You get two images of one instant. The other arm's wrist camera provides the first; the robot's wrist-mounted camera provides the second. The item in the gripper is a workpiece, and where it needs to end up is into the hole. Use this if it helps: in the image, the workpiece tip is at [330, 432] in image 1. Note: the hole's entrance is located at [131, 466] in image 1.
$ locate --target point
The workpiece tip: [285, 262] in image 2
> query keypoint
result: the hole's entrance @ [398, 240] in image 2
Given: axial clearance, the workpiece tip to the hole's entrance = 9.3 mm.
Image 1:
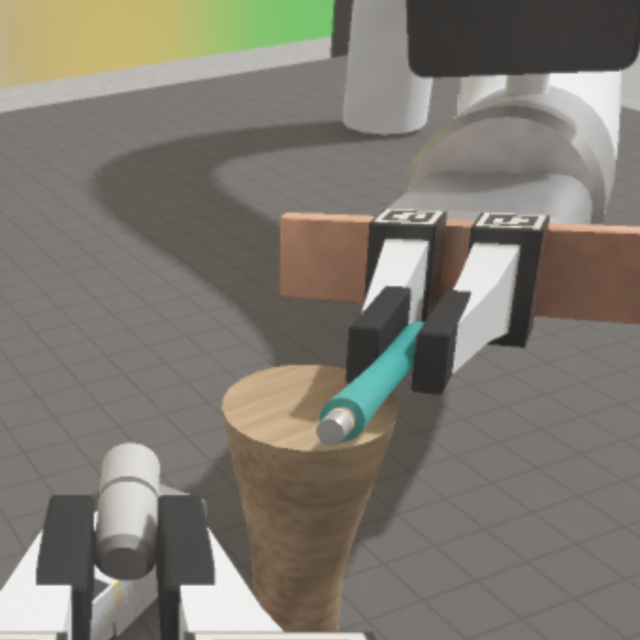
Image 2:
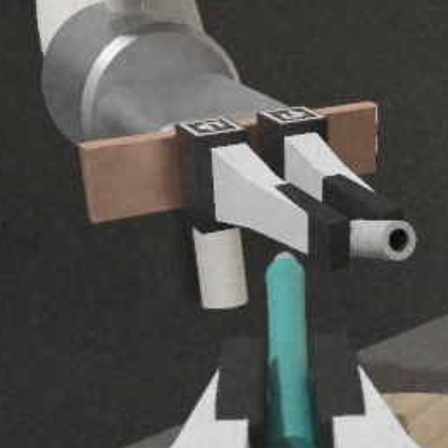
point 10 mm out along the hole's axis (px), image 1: [133, 432]
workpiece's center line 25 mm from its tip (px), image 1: [365, 395]
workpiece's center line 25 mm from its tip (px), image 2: [286, 310]
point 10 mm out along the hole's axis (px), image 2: [420, 241]
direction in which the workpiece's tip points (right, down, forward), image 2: [-0.04, -0.49, 0.87]
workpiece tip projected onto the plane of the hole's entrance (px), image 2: [269, 260]
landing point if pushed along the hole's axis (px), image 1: [336, 465]

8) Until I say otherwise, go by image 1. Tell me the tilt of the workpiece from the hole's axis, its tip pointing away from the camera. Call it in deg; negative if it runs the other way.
-19

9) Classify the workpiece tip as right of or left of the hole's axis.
right

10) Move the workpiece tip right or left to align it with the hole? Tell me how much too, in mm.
33 mm left

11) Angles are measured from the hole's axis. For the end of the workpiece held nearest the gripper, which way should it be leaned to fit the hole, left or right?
left

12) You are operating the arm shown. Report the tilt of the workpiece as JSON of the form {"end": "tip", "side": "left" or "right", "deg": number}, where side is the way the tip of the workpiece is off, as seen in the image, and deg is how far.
{"end": "tip", "side": "left", "deg": 21}

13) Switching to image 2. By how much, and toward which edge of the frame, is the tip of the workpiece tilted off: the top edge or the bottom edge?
20° toward the top edge
